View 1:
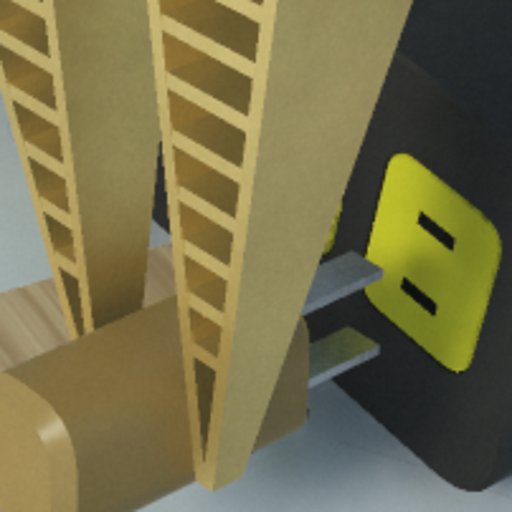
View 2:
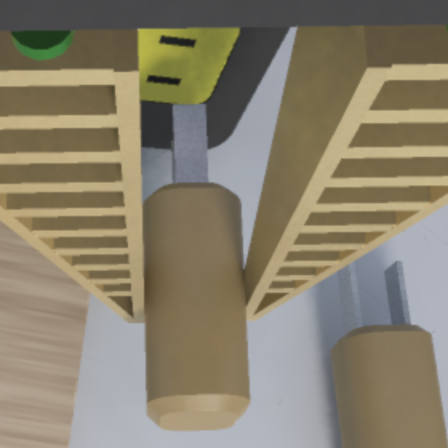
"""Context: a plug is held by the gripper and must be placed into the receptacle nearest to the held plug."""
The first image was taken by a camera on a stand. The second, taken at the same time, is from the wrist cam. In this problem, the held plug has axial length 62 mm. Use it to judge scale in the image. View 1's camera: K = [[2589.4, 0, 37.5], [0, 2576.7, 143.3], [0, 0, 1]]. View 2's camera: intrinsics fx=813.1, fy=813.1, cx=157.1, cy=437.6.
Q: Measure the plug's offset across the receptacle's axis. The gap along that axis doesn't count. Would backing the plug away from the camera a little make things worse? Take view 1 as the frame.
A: No
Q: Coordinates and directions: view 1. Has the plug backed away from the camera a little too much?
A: No
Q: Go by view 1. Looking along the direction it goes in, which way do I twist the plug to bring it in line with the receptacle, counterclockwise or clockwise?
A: Twist it 12° clockwise.
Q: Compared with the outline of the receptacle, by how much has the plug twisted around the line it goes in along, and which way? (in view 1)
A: Anticlockwise, 12°.
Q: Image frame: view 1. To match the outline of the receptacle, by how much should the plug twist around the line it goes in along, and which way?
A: Clockwise, 12°.
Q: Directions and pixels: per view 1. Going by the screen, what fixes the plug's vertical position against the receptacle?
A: Bring it higher
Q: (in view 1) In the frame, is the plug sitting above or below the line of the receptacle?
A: Below
